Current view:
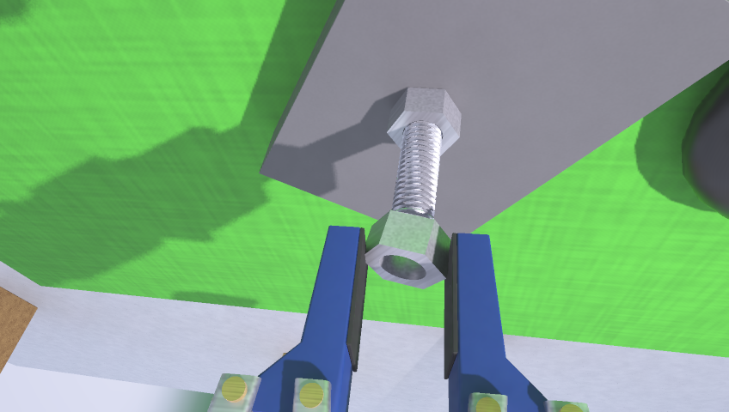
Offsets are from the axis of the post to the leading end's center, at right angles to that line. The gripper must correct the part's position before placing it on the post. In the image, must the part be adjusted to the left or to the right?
To the left
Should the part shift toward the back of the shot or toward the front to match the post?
Toward the back
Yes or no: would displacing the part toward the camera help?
No
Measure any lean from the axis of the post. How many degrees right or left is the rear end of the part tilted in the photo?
8° left.
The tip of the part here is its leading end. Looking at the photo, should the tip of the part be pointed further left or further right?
It should be pointed further left.
